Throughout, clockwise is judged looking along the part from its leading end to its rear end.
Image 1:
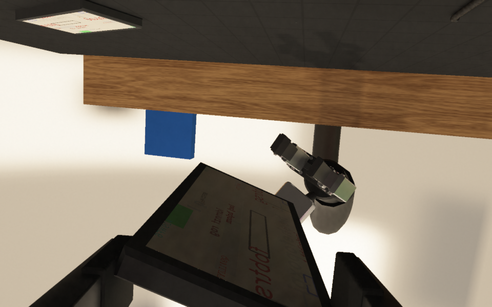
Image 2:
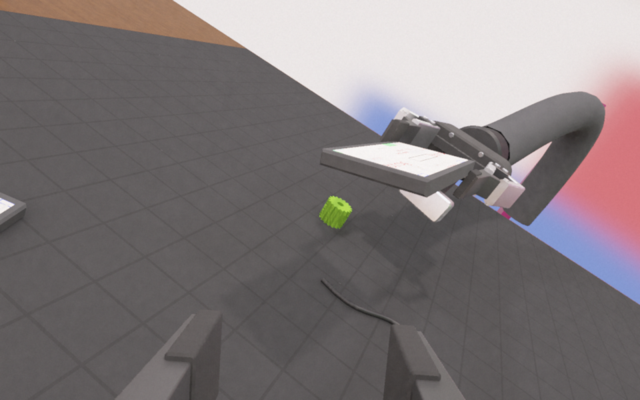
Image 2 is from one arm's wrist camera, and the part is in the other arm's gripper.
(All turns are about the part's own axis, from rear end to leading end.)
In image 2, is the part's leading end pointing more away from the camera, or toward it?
toward
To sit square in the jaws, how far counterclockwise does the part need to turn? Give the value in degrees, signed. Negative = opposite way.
-20
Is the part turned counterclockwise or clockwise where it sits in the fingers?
counterclockwise
